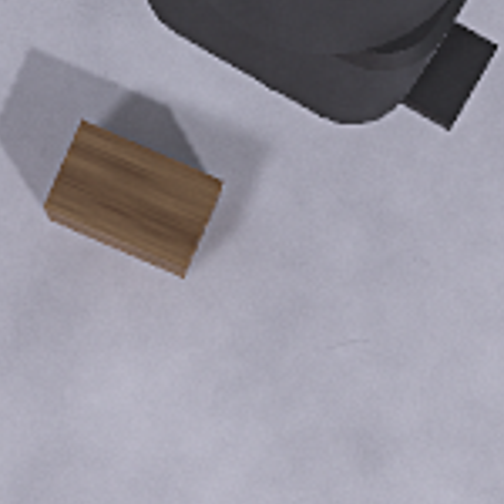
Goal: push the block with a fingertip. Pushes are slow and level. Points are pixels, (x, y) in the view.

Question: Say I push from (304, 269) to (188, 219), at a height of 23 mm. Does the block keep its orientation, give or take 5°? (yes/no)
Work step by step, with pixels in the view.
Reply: In the view, it goes mostly left.
The center of mass is at (134, 201). Projected to the push's height, it's at (133, 196).
The push's line passes through the center of mass.
Pushing left, through the center of mass, slides it with almost no turn.
Answer: yes
